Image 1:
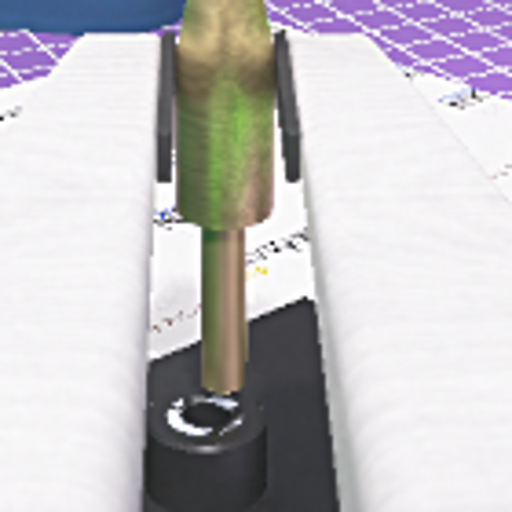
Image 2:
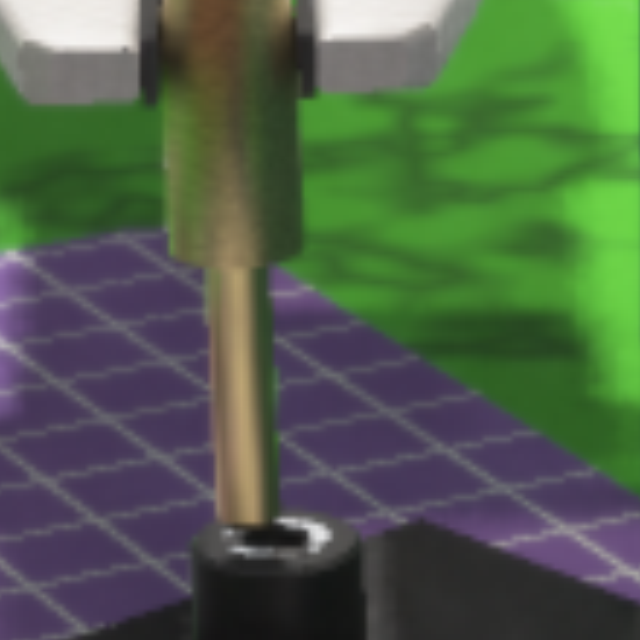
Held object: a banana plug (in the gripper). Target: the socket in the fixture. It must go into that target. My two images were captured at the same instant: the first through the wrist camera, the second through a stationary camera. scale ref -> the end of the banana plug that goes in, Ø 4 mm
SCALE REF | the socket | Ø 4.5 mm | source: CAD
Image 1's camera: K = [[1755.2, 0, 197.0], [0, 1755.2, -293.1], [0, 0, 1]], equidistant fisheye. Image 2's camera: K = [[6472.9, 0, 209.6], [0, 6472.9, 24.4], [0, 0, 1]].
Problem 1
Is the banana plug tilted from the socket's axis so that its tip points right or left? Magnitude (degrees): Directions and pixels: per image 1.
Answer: 1° left

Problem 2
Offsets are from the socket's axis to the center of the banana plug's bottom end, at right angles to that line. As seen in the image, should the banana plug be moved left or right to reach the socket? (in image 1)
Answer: Left

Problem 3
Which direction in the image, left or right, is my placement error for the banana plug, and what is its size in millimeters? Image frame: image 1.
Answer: Right, 1.6 mm

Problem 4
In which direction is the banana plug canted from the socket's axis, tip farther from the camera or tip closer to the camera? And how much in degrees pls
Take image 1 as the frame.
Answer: 0°

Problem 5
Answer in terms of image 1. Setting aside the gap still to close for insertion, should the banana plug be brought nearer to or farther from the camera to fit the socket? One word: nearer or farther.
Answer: nearer
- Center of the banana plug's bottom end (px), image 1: [223, 386]
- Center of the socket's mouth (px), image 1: [205, 415]
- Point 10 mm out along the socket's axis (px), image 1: [204, 319]
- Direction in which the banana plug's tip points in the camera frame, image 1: [0.00, 0.99, 0.16]
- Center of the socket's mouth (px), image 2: [276, 538]
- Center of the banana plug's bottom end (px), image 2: [249, 522]
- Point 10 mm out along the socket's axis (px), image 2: [271, 387]
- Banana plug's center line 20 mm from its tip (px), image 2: [235, 215]
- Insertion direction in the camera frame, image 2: [0.03, 0.96, 0.29]
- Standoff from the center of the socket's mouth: 1.9 mm
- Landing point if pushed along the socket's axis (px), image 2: [250, 550]
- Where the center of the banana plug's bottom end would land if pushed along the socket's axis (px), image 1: [223, 404]

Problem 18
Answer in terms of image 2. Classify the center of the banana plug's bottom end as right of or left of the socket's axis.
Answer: Left

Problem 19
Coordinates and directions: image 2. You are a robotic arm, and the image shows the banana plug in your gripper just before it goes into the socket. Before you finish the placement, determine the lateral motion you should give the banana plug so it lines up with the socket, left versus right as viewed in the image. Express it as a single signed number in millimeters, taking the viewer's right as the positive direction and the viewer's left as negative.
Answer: +1.6 mm
